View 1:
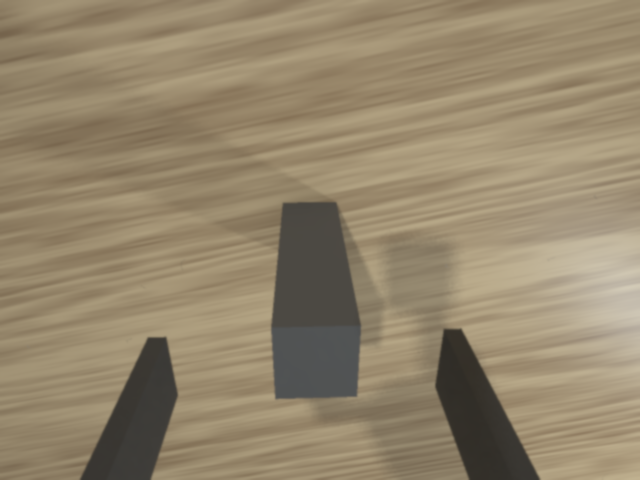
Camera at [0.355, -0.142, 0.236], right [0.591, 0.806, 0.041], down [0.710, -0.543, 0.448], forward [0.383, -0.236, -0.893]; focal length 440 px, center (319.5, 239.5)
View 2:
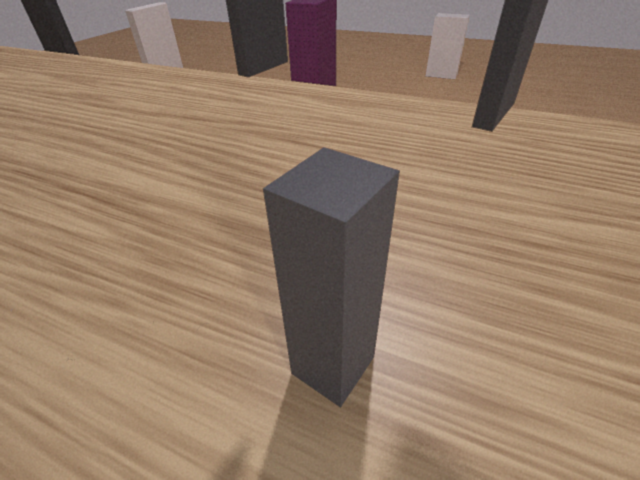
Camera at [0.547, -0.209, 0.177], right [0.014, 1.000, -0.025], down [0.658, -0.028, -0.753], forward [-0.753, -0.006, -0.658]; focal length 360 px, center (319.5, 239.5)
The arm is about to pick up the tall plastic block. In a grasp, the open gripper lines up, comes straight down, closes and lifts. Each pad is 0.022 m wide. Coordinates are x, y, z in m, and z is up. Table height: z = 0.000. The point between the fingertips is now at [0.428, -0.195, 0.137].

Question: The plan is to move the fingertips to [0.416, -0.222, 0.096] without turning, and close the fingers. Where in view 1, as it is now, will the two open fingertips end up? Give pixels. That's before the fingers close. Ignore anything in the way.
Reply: [126, 303] and [332, 298]

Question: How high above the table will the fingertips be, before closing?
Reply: 0.096 m

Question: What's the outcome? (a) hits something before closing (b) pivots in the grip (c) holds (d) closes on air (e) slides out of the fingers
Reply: a

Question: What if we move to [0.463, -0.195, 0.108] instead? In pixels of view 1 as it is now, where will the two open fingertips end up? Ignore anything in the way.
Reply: [258, 369] and [462, 362]

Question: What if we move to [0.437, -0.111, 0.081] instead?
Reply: [395, 165] and [602, 161]

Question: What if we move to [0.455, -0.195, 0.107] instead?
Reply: [244, 352] and [450, 346]

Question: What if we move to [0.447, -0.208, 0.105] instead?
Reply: [206, 353] and [410, 347]

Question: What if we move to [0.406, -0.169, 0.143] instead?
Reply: [180, 278] and [493, 271]

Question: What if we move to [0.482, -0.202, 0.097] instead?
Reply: [277, 383] and [460, 377]

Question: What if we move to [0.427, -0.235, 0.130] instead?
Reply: [87, 409] and [327, 400]

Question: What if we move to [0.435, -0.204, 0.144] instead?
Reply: [161, 413] and [429, 404]
